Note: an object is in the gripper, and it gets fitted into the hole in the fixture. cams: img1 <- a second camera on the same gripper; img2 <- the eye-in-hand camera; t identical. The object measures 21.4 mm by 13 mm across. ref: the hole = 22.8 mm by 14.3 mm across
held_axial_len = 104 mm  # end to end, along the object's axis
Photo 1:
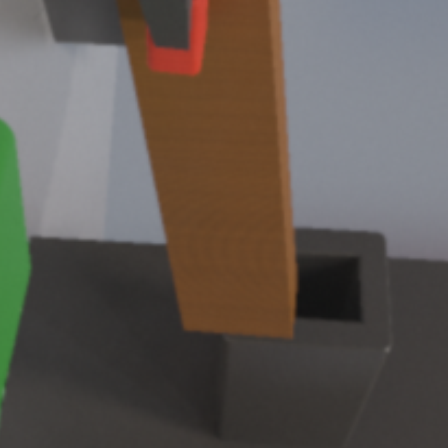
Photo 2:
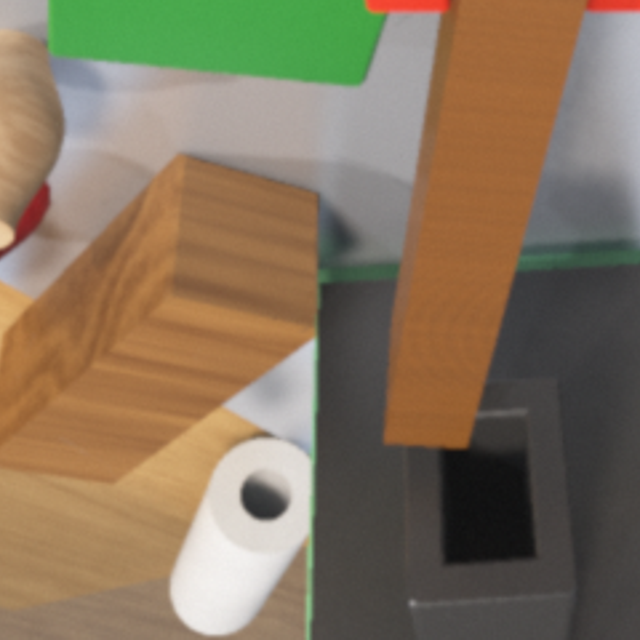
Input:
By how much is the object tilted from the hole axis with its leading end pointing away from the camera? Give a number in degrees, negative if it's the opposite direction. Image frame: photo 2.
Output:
-6

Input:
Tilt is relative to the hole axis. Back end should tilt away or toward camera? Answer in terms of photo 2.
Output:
toward

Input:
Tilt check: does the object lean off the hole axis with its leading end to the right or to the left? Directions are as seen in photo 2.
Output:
left

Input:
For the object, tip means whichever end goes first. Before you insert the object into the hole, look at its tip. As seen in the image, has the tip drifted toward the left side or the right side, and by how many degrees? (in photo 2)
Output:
The left side, 9 degrees

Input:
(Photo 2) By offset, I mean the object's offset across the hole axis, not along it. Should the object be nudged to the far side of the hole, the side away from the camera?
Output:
No

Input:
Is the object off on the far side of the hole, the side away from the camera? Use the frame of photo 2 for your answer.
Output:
Yes

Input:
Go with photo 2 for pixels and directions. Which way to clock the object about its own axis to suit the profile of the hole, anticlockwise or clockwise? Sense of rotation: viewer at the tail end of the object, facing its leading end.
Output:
anticlockwise

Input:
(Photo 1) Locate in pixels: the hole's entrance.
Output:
(306,284)

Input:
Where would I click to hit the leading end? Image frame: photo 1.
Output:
(241,304)

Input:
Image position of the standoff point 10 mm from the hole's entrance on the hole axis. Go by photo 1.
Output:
(311,265)

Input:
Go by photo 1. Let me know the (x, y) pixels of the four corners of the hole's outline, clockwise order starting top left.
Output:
(254,249), (359,255), (362,320), (252,313)

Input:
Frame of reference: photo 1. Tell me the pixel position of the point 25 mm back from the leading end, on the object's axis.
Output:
(231,234)

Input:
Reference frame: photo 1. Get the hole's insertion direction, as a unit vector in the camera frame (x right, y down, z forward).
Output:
[0.01, 0.61, 0.79]

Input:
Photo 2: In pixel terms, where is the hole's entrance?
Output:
(486,485)

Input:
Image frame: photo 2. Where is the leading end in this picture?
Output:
(427,383)

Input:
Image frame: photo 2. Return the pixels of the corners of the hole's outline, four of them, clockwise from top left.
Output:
(439,418), (526,412), (536,556), (444,562)

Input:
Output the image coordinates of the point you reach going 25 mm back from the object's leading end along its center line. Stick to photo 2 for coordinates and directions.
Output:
(445,300)

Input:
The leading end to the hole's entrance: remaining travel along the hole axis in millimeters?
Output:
8.8 mm

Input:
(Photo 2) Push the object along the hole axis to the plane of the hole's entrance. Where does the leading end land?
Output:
(430,403)

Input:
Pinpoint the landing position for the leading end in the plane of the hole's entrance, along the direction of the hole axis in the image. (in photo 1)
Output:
(239,319)

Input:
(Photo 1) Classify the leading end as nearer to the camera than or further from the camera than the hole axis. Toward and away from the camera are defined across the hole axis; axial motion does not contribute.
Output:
nearer

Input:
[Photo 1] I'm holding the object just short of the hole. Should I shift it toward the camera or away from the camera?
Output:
I should shift it away from the camera.

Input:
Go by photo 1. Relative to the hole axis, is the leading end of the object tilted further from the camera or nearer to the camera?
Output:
nearer

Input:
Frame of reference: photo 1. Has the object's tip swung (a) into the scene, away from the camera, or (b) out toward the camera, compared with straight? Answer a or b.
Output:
b
